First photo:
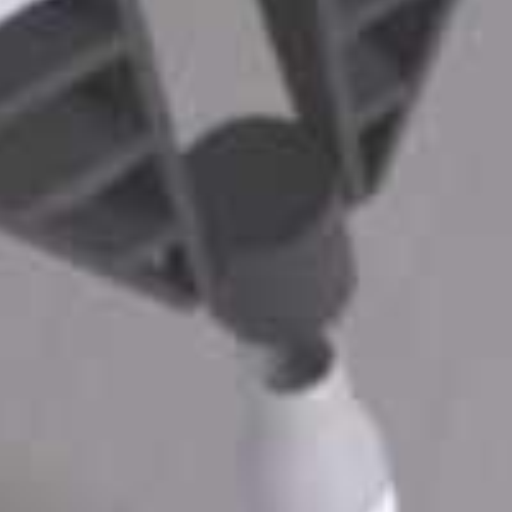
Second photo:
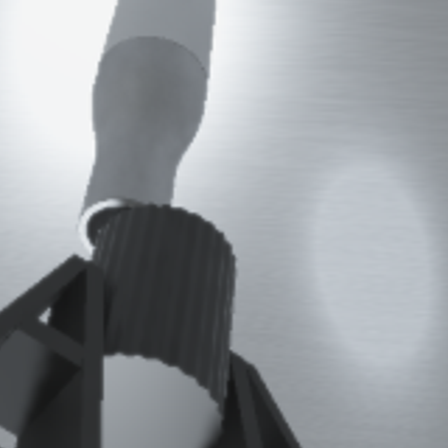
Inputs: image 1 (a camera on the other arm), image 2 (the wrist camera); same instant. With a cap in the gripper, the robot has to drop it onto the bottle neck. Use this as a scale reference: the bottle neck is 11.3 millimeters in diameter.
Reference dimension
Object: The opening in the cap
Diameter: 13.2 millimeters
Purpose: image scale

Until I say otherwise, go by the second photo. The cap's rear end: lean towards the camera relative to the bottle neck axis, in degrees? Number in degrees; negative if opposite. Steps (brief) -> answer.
Leading end at (164, 259)
10 mm back along its center line: (150, 340)
If it were straight, that would be at (153, 342)
The difference has a component of 1.1 px towards the camera
At about 6.59 px/mm, that's 1.1 / 6.59 = 0.2 mm
Its rear end leans asin(0.2 / 10) = 1° that way, so its leading end points away from the camera
So: +1
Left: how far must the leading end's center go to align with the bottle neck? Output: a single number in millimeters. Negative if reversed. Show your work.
Leading end at (164, 259), bottle neck at (122, 233)
Gap along the axis ≈ 5.2 mm
Pushed straight on, it lands at (169, 222)
Its miss has a component of 45.5 px right
Scale that way ≈ 8.13 px/mm
Offset = 45.5 / 8.13 = 5.6 mm
So: +5.6
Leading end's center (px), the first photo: (279, 278)
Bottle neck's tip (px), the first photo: (288, 355)
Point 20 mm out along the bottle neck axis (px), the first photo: (267, 249)
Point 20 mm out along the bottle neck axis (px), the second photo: (89, 400)
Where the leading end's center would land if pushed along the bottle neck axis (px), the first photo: (284, 305)
